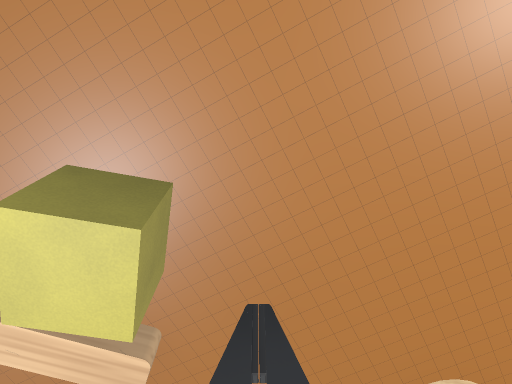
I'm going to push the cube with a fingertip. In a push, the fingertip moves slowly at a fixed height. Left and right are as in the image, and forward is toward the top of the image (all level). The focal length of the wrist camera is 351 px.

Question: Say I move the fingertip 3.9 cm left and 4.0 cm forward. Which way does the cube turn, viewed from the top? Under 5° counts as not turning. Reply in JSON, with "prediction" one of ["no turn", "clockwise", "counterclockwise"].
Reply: {"prediction": "counterclockwise"}

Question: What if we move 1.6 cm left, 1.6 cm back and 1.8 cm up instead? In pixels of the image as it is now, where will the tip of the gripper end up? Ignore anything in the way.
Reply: (213, 374)

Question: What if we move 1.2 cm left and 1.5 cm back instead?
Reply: (229, 338)

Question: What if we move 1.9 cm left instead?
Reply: (210, 307)

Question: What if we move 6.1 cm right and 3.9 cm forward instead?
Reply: (430, 217)
